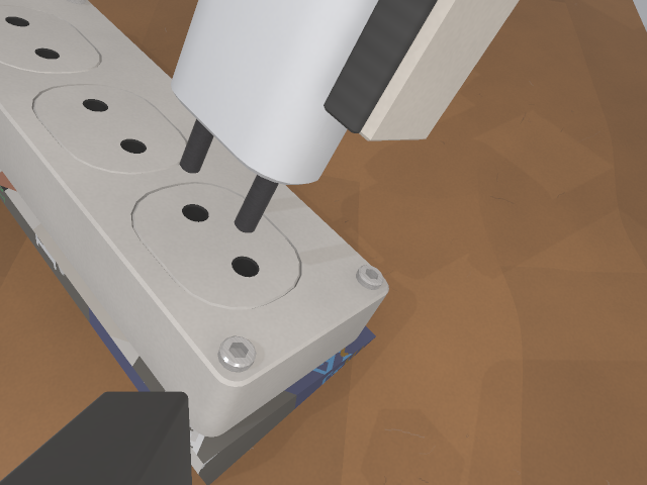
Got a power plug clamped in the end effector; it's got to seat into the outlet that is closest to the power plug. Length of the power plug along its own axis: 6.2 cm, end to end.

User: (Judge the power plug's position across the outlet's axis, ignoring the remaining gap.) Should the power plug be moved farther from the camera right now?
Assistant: Yes
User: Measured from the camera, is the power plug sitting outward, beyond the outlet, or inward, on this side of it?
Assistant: Inward
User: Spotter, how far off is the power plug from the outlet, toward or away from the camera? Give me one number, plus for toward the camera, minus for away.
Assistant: +3.9 mm
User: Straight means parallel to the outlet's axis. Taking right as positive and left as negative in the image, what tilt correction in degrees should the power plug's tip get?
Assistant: 6°
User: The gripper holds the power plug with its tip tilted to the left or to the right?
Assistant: The tip is tilted to the left.
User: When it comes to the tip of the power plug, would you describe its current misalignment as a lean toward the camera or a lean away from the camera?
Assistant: Toward
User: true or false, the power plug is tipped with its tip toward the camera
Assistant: true
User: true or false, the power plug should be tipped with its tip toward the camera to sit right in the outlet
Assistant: false
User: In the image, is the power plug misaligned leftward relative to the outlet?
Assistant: Yes
